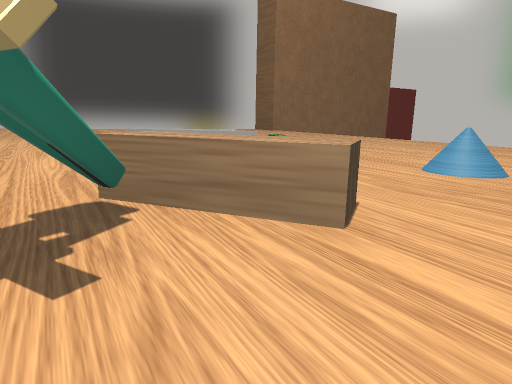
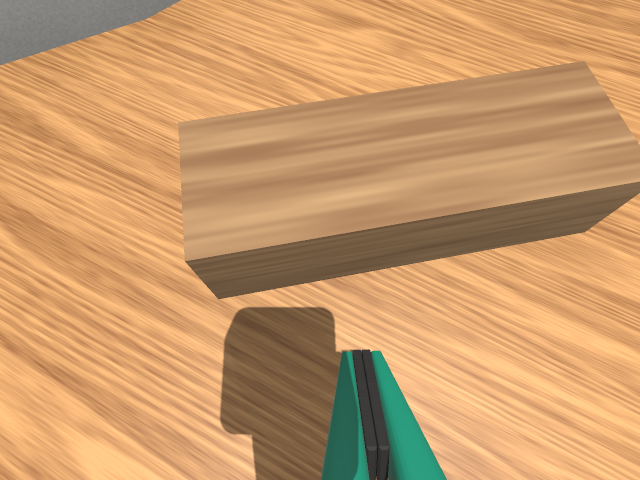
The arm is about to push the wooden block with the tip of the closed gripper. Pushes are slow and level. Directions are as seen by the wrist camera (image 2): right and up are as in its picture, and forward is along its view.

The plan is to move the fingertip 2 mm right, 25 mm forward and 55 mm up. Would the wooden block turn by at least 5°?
Yes
